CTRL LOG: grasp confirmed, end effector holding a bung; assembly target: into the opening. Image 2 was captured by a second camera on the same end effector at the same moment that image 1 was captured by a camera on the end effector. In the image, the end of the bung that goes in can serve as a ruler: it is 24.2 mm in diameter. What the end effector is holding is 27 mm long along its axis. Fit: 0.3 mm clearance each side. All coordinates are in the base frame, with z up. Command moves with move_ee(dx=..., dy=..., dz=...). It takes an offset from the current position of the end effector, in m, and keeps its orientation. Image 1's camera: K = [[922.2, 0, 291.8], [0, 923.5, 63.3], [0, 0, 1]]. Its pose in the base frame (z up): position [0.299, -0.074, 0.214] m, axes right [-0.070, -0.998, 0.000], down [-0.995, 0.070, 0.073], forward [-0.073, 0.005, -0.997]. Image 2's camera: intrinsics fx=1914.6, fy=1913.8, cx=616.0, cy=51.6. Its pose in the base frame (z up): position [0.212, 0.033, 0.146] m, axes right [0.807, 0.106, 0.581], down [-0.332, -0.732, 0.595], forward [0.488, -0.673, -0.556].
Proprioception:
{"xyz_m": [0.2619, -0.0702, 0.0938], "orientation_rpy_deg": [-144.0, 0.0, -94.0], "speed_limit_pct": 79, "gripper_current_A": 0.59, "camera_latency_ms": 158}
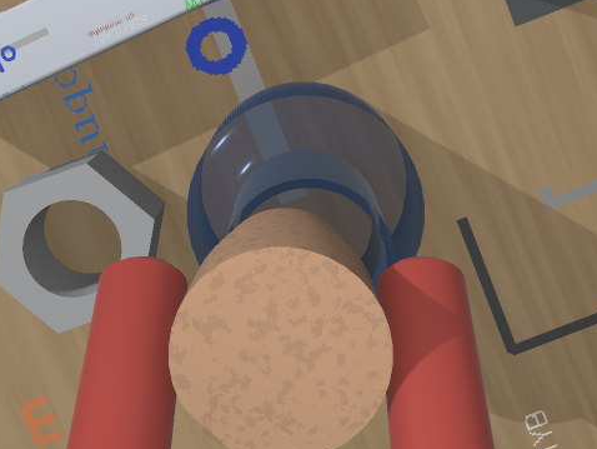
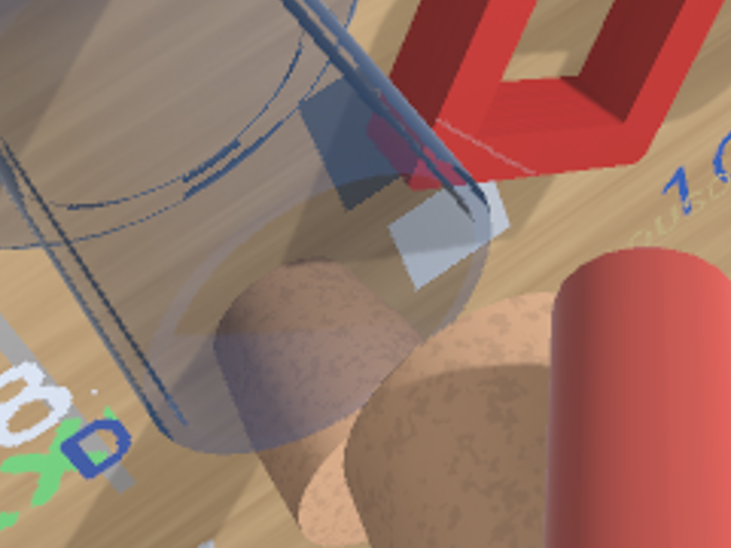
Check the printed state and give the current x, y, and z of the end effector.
[0.2619, -0.0702, 0.0938]
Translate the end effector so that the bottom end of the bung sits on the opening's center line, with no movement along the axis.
move_ee(dx=-0.0031, dy=-0.0035, dz=0.0000)
